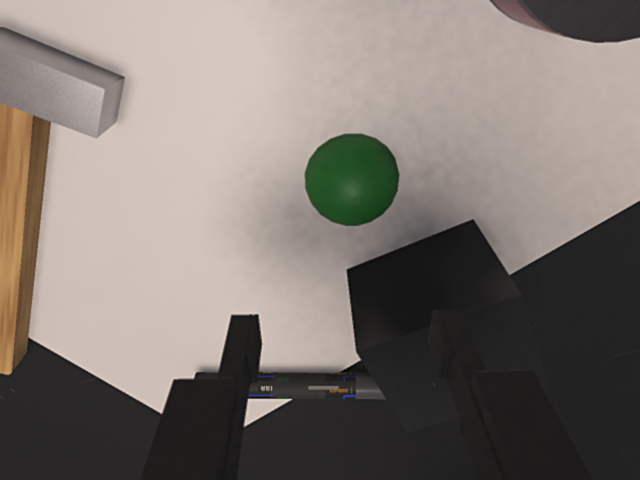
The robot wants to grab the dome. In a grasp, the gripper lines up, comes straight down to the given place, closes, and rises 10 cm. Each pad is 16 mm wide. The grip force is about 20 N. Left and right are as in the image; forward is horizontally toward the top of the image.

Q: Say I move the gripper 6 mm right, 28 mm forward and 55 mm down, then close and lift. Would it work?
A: No

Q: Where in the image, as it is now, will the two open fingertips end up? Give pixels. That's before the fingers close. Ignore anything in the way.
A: (282, 193) and (424, 190)

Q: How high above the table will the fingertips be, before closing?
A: 14 mm
